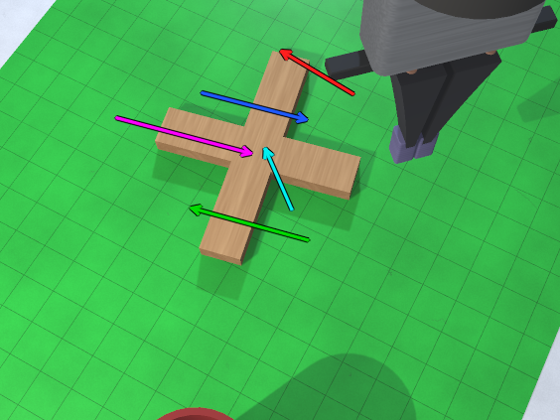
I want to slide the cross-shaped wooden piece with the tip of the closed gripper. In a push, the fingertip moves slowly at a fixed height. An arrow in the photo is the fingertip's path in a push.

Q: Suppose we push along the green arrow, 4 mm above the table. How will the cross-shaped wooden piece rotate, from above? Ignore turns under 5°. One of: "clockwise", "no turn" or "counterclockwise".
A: clockwise

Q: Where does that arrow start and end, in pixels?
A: From (307, 240) to (191, 208)
